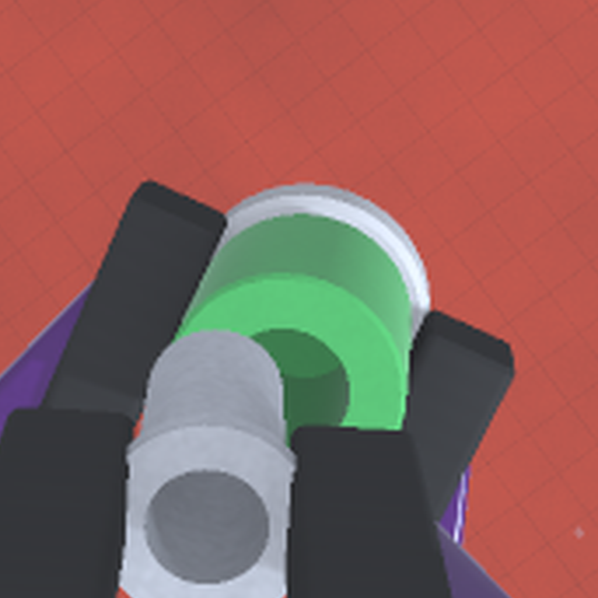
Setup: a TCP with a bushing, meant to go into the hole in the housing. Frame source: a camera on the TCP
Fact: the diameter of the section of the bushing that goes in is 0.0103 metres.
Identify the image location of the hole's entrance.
x=284, y=391
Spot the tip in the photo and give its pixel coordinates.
x=215, y=393
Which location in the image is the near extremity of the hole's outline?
x=303, y=331
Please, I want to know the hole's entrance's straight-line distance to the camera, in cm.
13.9 cm
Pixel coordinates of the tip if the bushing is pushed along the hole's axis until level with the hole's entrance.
x=225, y=366
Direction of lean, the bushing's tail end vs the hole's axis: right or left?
right
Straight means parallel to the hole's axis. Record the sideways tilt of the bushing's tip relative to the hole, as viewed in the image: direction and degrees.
Left, 6.2°
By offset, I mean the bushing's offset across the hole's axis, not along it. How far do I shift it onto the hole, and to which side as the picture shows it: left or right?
5.0 mm to the right
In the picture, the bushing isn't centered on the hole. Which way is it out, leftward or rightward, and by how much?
Leftward, 5.0 mm
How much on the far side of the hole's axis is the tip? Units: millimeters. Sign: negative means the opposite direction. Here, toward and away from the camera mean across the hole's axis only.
-0.5
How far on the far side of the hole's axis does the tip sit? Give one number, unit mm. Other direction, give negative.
-0.5
